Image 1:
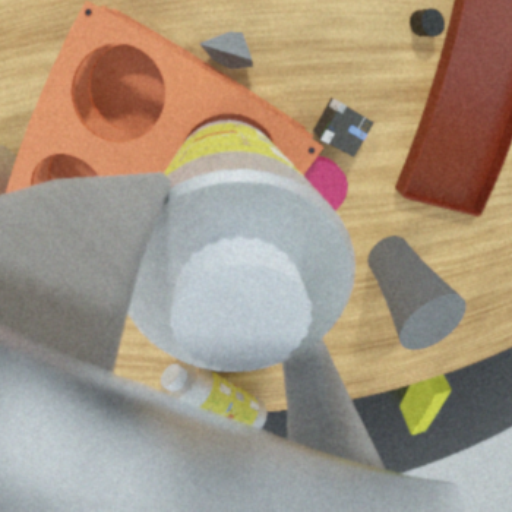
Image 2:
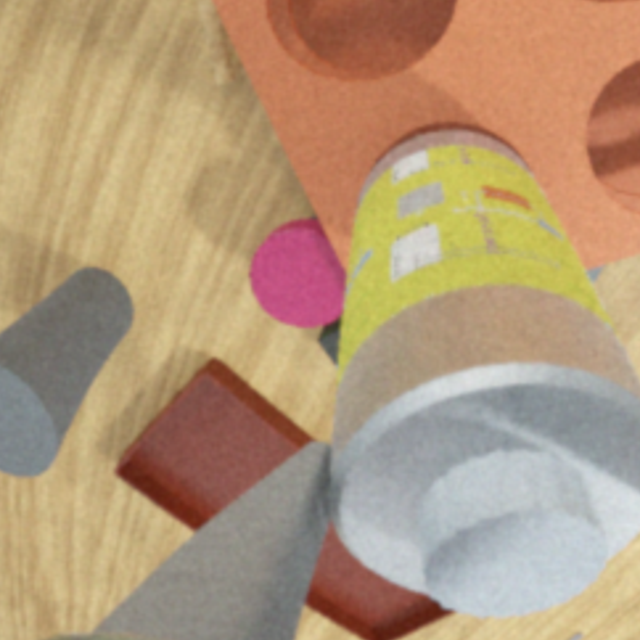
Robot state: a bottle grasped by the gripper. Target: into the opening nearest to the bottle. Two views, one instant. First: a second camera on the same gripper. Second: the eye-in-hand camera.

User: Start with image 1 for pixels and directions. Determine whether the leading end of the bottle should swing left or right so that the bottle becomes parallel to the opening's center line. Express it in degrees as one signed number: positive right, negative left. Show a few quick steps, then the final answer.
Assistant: Leading end at [227, 172]
50 mm back along its center line: [230, 199]
If it were straight, that would be at [227, 212]
The difference has a component of 2.7 px right
At about 2.3 px/mm, that's 2.7 / 2.3 = 1.2 mm
Its rear end leans asin(1.2 / 50) = 1° that way, so its leading end points left
Answer: 1
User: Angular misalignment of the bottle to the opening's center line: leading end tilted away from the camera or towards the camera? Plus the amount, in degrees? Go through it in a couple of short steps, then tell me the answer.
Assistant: If it were straight, the bottle would be seen about 21° from end-on
It's seen about 14° from end-on
Its rear end leans 21 - 14 = 7° towards the camera, so its leading end points away from the camera
Answer: 7° away
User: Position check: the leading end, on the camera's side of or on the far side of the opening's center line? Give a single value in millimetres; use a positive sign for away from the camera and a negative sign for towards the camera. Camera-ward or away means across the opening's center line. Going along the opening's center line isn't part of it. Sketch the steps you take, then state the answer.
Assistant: Image 1: leading end at [227, 172], opening at [229, 162]
Image 2: leading end at [449, 216], opening at [450, 207]
Let g be the gap along the axis, d the offset away from image 1's camera, and s the offset to the right in image 1
s ≈ -1.1 mm
In image 1 it looks 5.6 mm out along the axis: 0.33 g + 0.94 d + 0.01 s = 5.6
In image 2 it looks 3.1 mm out along the axis: 0.3 g - 0.54 d + 0.79 s = 3.1
Solving: g = 14.7 mm, d = 0.8 mm
Answer: 0.8
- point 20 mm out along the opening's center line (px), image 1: [229, 174]
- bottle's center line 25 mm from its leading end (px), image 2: [455, 250]
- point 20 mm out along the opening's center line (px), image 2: [449, 225]
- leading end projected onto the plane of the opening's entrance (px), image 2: [449, 203]
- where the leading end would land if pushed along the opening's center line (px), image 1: [227, 163]
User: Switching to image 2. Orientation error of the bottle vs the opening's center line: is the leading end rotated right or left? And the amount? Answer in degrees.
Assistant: 5° left
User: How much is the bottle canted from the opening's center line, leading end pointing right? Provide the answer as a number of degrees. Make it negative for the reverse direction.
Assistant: -5
